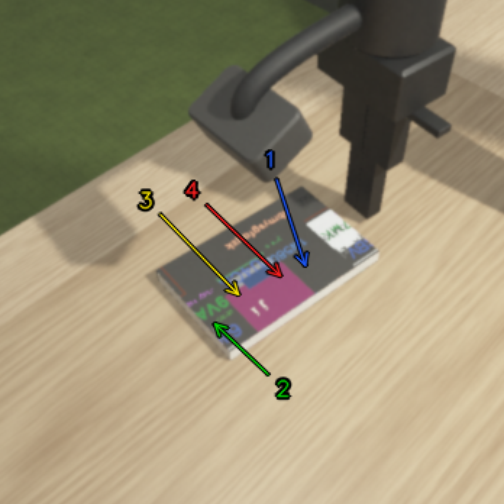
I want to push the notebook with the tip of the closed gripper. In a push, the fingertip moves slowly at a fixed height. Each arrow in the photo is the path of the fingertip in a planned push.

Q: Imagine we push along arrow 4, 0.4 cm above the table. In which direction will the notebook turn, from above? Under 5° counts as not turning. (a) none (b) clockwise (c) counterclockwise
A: a
